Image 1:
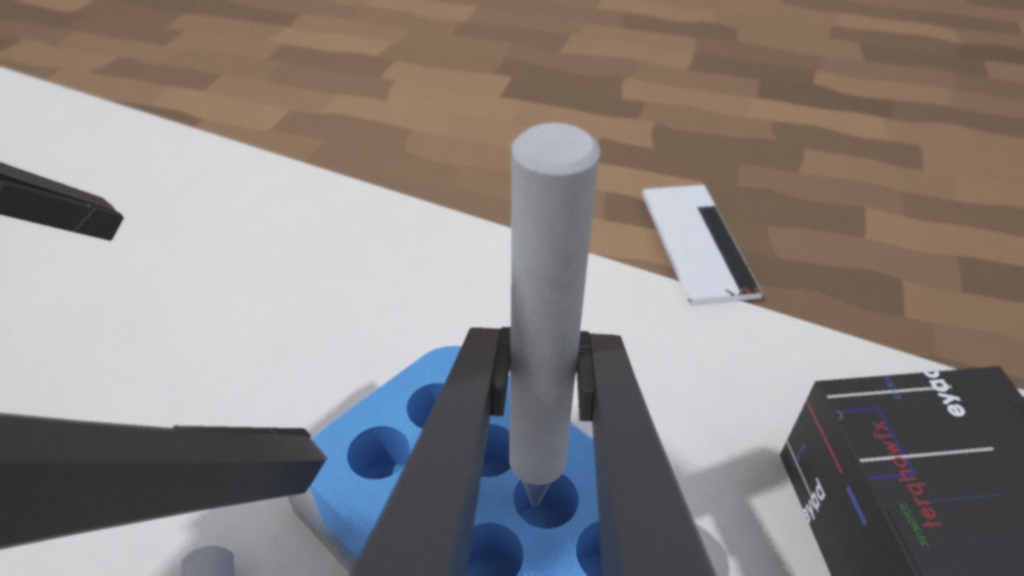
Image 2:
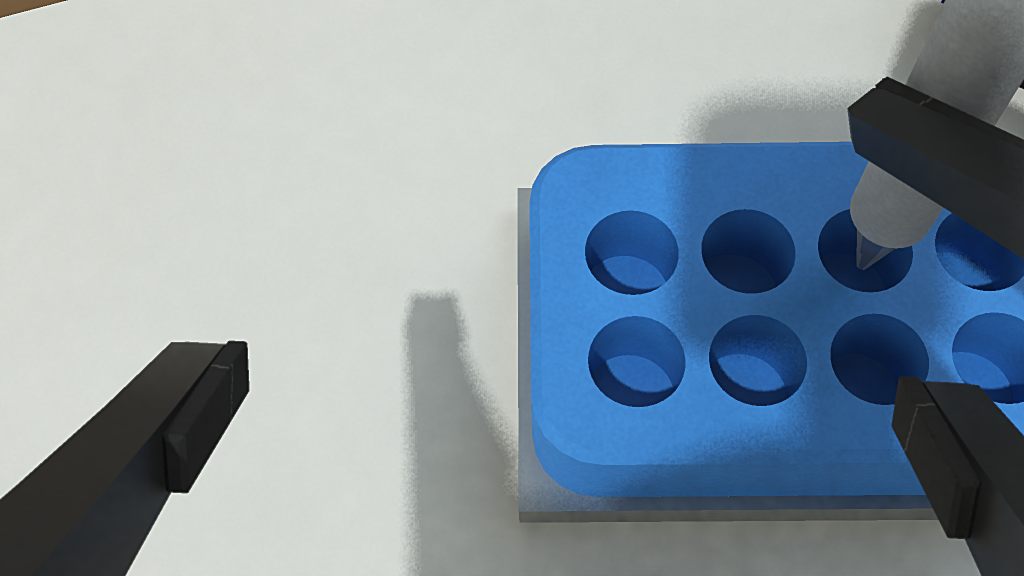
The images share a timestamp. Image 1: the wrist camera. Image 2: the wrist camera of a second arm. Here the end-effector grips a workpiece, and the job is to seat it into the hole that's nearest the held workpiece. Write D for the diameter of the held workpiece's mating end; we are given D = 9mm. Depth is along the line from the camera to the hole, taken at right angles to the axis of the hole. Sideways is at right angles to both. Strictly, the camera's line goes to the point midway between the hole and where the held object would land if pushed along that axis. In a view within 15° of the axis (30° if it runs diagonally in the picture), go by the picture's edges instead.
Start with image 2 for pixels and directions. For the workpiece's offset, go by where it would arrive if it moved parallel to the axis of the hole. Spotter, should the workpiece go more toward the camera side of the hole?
No

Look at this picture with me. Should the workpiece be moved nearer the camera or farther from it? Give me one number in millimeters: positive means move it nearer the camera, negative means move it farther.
-2.7 mm
